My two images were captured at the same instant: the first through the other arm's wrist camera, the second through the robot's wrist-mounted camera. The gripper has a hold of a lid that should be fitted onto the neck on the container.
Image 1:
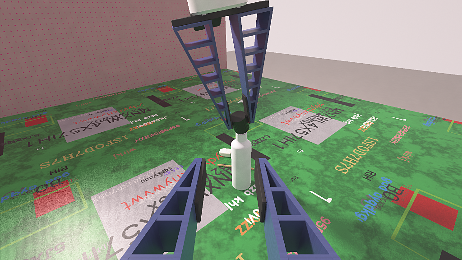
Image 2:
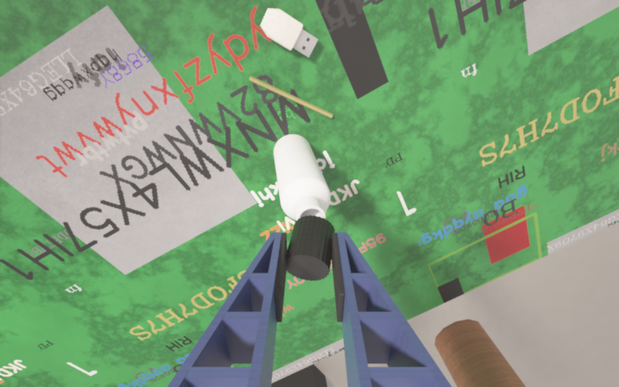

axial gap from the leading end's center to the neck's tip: 6.9 mm
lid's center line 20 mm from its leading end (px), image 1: [238, 117]
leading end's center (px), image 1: [241, 128]
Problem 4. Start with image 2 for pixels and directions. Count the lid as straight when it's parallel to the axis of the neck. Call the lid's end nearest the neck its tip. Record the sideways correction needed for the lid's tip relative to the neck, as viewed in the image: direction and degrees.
Left, 21°
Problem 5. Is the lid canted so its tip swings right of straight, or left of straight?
Right
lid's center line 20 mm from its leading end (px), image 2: [307, 264]
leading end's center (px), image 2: [314, 229]
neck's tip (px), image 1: [241, 132]
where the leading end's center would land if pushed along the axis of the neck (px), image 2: [312, 221]
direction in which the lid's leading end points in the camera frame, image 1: [0.27, 0.65, 0.71]
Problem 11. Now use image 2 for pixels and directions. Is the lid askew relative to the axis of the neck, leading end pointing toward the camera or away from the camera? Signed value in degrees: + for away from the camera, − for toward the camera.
-10
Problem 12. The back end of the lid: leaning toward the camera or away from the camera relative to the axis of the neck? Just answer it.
away
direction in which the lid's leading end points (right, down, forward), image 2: [0.17, -0.69, 0.70]
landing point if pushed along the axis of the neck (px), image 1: [241, 132]
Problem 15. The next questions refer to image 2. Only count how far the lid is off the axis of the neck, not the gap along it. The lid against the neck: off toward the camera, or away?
away
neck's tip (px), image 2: [311, 218]
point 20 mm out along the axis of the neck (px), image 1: [241, 118]
